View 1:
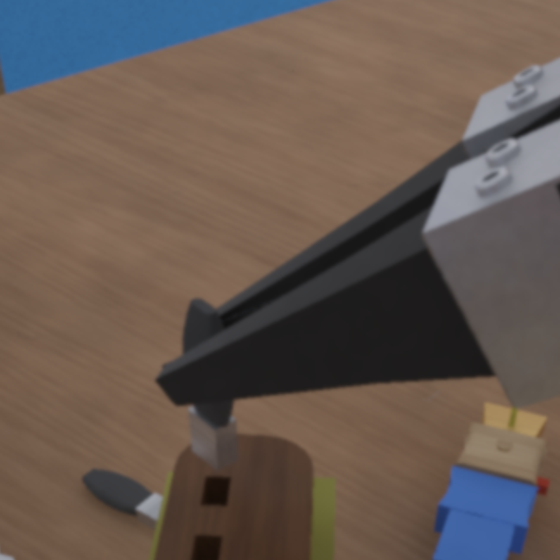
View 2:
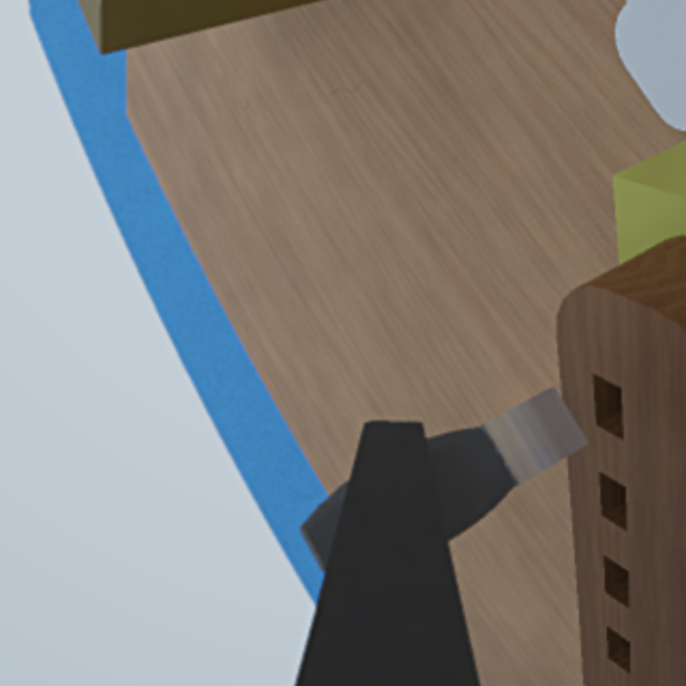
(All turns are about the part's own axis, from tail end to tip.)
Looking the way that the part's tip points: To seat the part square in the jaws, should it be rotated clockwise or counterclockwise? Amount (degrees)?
32° counterclockwise
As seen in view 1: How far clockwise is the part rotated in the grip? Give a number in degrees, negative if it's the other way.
32
